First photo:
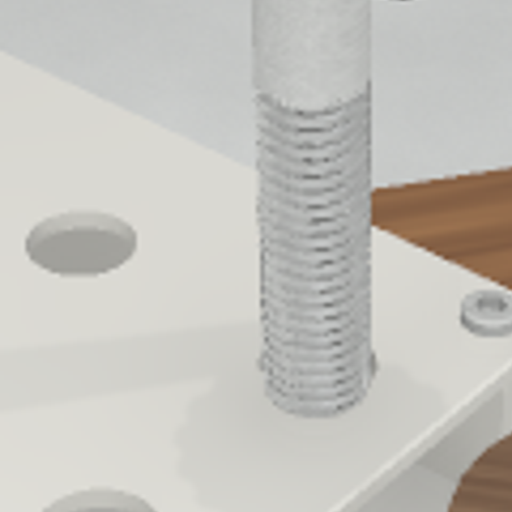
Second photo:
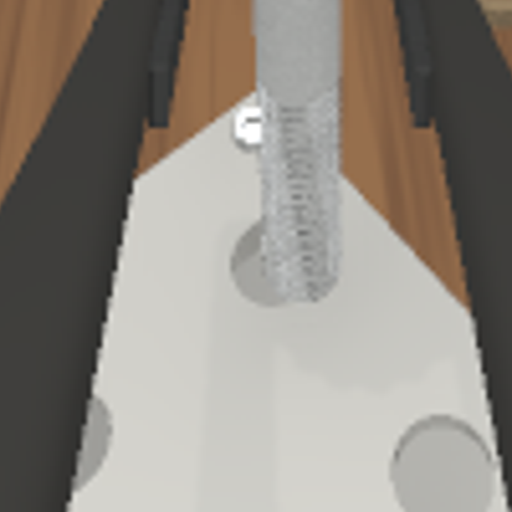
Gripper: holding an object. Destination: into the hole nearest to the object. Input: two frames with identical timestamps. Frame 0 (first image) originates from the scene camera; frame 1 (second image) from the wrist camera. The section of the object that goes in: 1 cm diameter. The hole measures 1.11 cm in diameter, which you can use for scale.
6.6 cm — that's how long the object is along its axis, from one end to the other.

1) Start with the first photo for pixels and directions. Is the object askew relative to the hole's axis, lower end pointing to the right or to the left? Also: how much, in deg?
1.4° right

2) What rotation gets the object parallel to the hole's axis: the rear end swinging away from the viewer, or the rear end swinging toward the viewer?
Away

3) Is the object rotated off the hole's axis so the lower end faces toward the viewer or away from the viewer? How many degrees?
4.2° away

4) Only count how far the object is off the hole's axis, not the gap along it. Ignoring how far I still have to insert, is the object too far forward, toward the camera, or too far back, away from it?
It's too far forward.

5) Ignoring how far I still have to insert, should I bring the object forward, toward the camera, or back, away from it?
I should bring it back.
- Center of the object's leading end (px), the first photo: [317, 384]
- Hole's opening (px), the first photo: [317, 363]
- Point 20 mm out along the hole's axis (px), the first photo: [321, 186]
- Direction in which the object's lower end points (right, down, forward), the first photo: [0.00, 0.74, 0.67]
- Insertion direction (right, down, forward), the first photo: [-0.03, 0.79, 0.61]
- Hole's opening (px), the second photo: [274, 260]
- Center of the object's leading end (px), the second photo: [302, 263]
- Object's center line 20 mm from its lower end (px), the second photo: [300, 155]
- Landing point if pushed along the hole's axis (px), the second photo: [302, 266]
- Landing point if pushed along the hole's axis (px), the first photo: [317, 388]

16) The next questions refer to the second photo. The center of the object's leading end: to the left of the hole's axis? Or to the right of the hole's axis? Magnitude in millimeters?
3 mm right

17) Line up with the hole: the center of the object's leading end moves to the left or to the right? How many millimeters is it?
3 mm left
